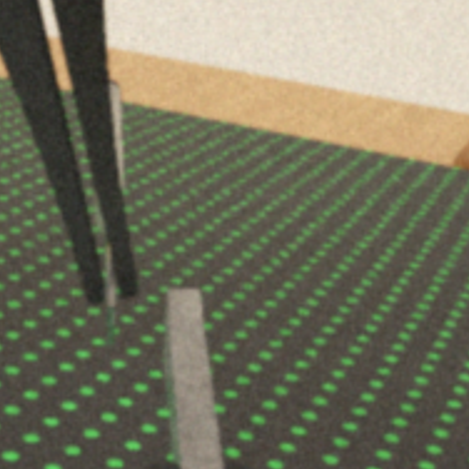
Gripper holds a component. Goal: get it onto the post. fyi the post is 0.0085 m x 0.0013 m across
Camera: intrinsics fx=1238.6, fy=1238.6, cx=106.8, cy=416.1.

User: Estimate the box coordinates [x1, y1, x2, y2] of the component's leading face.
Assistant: [163, 288, 199, 355]

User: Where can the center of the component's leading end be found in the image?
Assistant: (181, 322)

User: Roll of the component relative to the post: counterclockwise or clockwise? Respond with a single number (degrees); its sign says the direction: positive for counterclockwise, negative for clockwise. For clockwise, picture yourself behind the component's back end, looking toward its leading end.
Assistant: -1

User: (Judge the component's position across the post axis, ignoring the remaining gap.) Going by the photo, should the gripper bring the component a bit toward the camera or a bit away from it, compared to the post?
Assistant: A bit away from the camera, 12.1 mm.

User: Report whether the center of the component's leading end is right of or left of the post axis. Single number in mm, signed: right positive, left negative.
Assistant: 12.5

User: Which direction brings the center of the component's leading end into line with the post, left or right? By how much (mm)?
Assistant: Left, 12.5 mm

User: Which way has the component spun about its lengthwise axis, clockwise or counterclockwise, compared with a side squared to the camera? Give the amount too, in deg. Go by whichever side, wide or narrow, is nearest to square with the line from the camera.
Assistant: Clockwise, 7 deg

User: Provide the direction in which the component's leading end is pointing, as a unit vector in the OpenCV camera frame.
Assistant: [0.00, -0.54, 0.84]

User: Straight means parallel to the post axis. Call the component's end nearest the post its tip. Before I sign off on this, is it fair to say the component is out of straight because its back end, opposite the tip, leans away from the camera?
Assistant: Yes

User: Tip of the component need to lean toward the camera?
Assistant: No

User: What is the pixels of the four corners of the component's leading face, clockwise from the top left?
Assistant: (165, 288), (199, 288), (196, 355), (163, 355)

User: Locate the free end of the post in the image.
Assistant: (110, 325)

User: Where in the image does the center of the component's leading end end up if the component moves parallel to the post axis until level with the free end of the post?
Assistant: (174, 262)

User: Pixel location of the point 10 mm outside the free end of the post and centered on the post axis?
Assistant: (110, 350)
